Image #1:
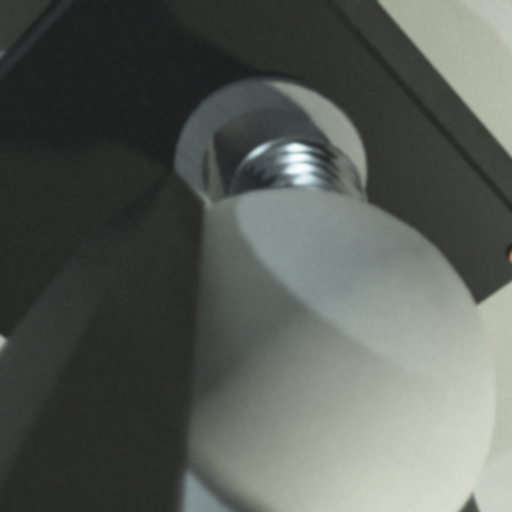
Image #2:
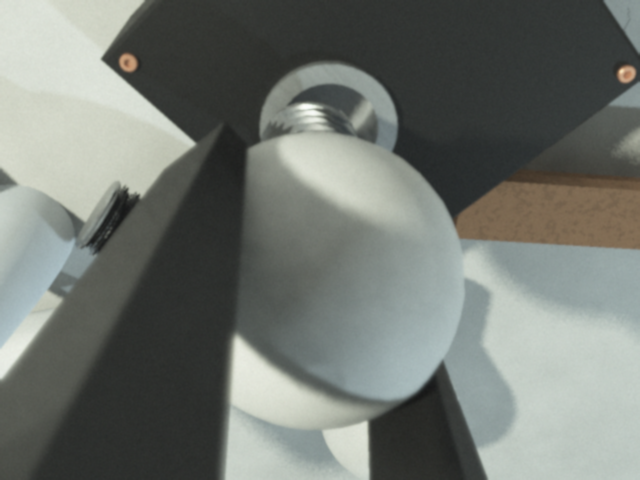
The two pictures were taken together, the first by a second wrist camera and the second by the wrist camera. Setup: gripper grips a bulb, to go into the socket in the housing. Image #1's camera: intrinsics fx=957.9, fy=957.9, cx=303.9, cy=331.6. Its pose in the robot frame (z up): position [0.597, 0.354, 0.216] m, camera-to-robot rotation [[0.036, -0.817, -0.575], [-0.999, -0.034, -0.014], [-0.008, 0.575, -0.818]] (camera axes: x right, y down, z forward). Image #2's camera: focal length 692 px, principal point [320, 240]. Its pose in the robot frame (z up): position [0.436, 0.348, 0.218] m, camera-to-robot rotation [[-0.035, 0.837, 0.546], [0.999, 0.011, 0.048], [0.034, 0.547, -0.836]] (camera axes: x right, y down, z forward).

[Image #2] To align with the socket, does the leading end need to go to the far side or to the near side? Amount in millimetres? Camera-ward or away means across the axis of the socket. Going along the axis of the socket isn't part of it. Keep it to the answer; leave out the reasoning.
far side, 0.5 mm
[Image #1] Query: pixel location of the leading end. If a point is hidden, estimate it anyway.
[297, 196]
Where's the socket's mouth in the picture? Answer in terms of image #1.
[270, 174]
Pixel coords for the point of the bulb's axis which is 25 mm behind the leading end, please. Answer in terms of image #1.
[295, 265]
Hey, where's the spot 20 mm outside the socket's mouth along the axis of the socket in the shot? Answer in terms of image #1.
[266, 223]
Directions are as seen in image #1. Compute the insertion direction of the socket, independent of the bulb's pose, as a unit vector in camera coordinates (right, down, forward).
[0.01, -0.58, 0.82]
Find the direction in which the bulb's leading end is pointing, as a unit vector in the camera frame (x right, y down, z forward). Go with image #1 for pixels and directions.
[0.01, -0.58, 0.82]
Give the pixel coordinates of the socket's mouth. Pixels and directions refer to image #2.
[328, 131]
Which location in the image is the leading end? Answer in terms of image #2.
[309, 145]
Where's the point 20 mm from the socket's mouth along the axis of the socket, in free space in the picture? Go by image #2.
[332, 164]
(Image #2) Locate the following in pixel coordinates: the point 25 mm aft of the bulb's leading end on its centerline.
[312, 192]
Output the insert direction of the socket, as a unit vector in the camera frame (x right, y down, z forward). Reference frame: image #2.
[-0.03, -0.55, 0.84]
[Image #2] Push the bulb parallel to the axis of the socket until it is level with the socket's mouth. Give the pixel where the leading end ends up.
[309, 131]
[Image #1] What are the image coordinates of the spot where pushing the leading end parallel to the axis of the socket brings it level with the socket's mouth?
[298, 175]
